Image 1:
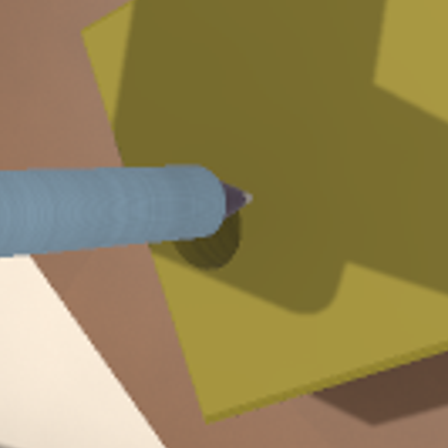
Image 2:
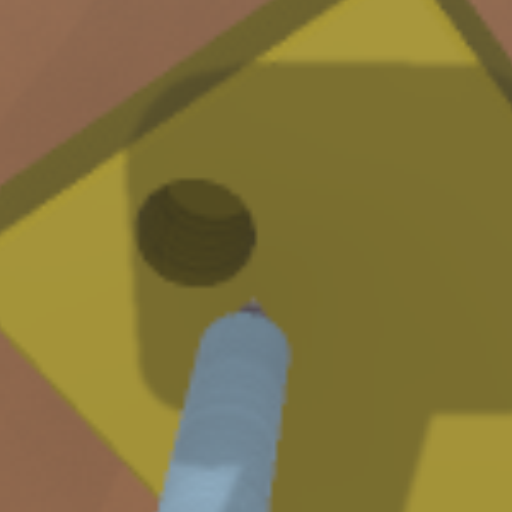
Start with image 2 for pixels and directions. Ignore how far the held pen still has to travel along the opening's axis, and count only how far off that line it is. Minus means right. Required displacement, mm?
8 mm
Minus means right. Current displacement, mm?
-8 mm
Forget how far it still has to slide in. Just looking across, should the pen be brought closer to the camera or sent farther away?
closer
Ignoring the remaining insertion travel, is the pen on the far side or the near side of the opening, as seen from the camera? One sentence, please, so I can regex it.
It is on the far side.
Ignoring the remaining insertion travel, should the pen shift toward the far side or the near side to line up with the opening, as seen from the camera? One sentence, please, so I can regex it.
It should shift toward the near side.
